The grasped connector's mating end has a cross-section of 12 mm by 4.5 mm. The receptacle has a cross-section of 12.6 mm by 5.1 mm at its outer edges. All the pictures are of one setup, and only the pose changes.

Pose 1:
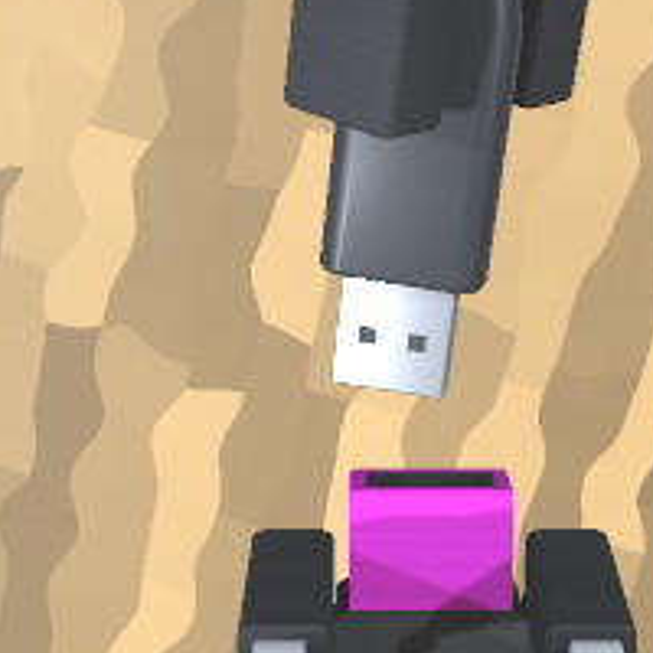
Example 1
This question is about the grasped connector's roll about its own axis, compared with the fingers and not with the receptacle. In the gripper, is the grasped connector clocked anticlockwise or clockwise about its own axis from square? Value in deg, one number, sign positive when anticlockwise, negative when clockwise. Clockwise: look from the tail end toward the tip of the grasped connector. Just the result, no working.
28
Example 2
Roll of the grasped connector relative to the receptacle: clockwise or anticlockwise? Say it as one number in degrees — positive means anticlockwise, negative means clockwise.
-11
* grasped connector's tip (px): (389, 385)

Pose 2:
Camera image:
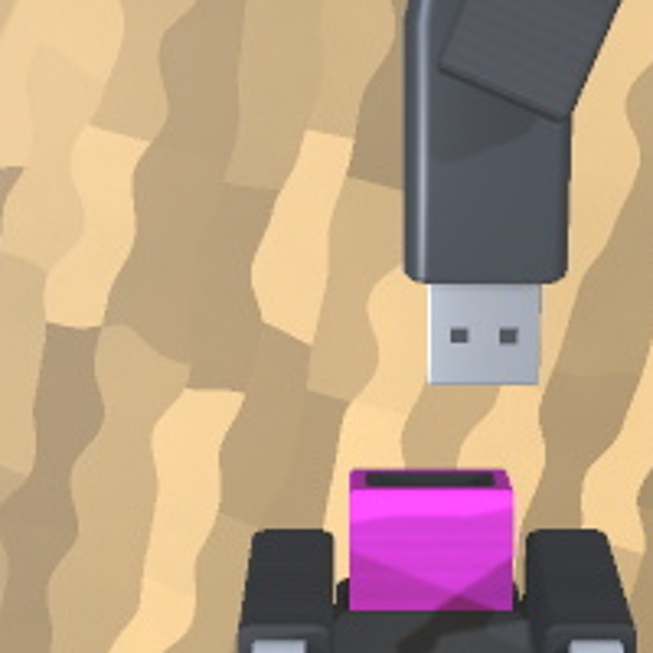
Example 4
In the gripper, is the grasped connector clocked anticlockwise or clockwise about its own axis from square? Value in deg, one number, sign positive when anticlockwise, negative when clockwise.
0
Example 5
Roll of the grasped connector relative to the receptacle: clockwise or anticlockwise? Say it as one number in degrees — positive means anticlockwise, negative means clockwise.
-2
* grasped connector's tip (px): (482, 378)

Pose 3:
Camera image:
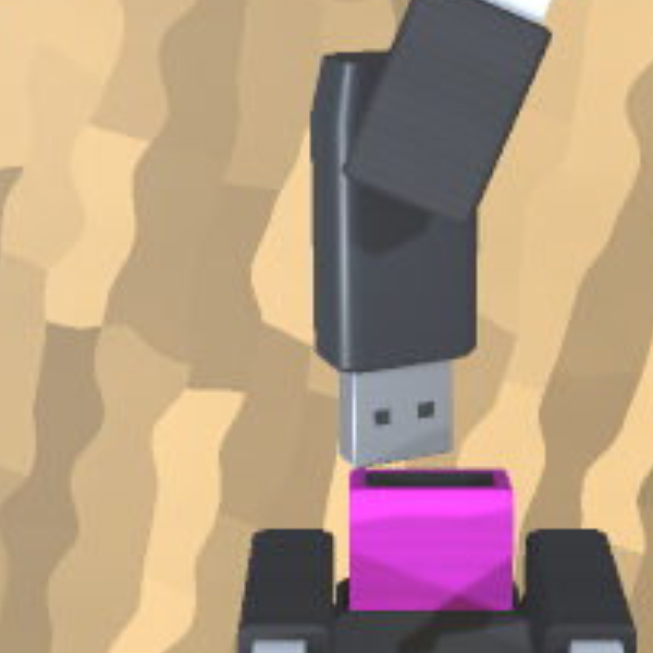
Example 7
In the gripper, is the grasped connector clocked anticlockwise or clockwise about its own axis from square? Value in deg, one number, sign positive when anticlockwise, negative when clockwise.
24
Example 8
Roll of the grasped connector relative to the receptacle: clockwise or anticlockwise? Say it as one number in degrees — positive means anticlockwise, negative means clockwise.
24
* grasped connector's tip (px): (395, 454)

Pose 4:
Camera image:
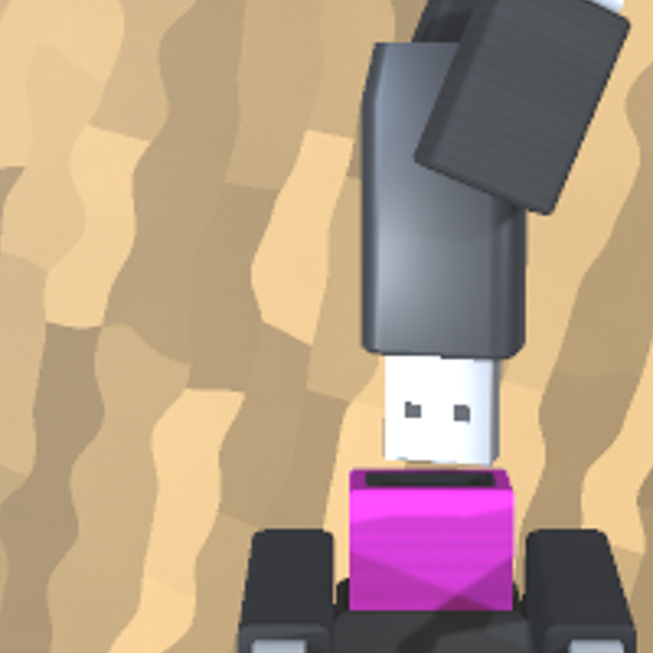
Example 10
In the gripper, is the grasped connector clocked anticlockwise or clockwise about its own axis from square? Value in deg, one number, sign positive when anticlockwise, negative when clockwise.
-27
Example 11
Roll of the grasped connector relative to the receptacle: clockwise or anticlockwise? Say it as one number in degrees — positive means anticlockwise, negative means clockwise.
-15
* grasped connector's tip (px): (441, 458)

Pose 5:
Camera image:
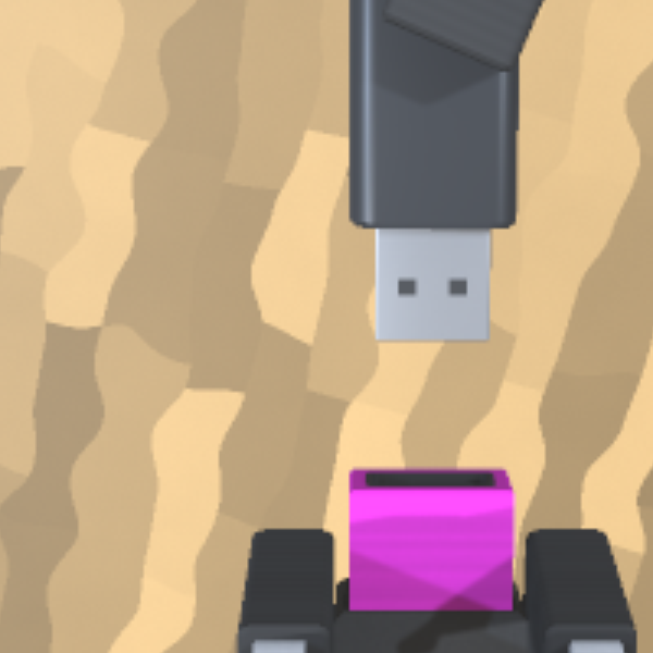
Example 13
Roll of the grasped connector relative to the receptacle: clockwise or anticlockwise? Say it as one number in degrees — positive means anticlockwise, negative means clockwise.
0
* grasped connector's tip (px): (431, 337)
